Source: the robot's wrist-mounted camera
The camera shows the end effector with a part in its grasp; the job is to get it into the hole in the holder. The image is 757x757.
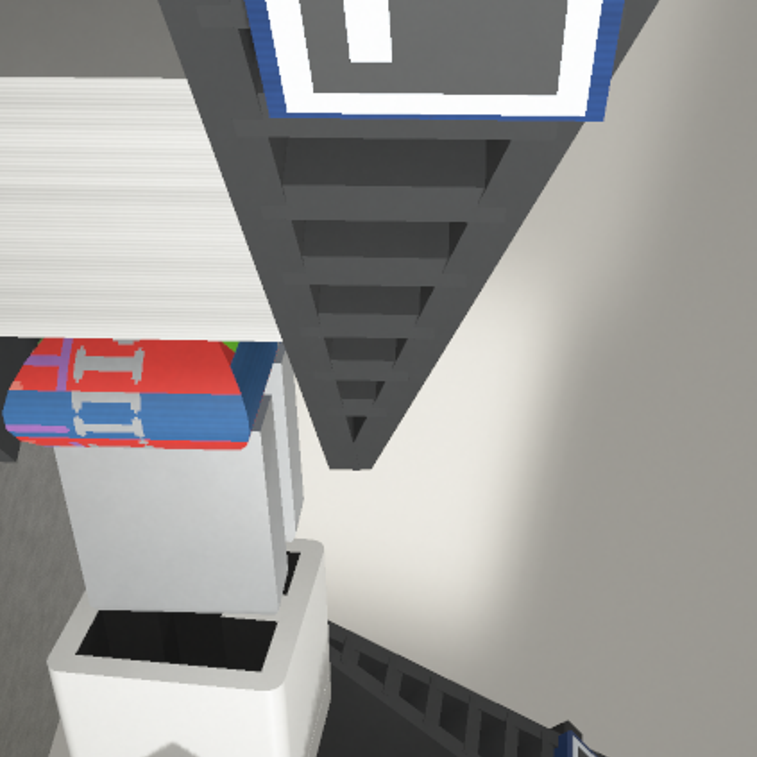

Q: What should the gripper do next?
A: Roll the part 4° clockwise, as seen from its back end. Shift the part 2 mm left and 4 mm away from the camera. Then push it straight in.
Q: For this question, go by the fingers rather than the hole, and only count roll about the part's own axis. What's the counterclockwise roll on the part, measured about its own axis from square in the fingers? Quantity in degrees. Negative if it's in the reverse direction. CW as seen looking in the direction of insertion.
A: 0
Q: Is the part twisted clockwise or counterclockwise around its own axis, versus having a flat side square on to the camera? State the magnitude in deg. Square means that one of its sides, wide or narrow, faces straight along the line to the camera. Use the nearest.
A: clockwise, 17°
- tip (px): x=204, y=555
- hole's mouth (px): x=194, y=600
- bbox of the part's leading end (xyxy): [103, 505, 297, 613]
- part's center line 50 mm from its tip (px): x=146, y=162
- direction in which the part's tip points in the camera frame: [0.00, 0.82, 0.57]
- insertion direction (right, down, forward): [-0.02, 0.82, 0.57]
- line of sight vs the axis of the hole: 50°
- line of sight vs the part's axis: 52°
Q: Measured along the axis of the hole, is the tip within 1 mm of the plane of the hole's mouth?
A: no
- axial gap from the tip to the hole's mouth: 11 mm
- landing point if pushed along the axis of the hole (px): x=212, y=620
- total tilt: 1°
